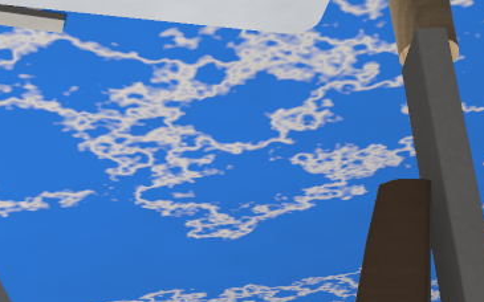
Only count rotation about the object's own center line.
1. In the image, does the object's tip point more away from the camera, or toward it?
Away
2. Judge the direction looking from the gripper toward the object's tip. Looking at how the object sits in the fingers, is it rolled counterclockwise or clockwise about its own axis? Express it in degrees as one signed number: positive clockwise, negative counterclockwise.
14
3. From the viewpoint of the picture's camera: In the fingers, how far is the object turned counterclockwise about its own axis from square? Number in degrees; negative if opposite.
-14
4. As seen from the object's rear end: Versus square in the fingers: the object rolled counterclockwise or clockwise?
Clockwise
